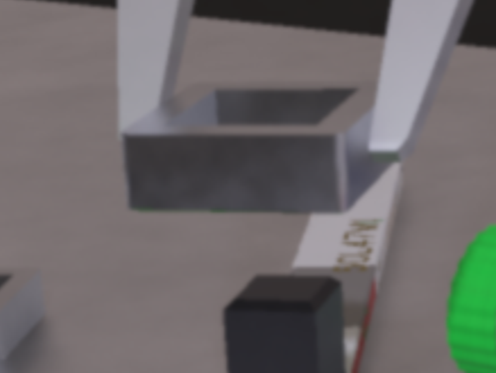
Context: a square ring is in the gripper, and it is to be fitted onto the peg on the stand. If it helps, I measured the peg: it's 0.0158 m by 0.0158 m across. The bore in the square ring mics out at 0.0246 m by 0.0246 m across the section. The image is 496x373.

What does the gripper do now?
It's lined up and straight, so guide it straight on.
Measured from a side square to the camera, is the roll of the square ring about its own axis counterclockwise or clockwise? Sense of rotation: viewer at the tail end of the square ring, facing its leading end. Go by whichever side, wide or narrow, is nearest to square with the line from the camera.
clockwise
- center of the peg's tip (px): (282, 287)
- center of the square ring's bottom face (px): (268, 181)
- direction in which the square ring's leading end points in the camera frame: [0.08, 0.89, 0.45]
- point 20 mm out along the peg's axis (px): (275, 166)
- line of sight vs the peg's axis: 72°
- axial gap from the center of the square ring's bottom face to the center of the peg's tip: 17.7 mm
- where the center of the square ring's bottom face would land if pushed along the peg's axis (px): (274, 288)
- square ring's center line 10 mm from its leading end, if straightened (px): (264, 119)
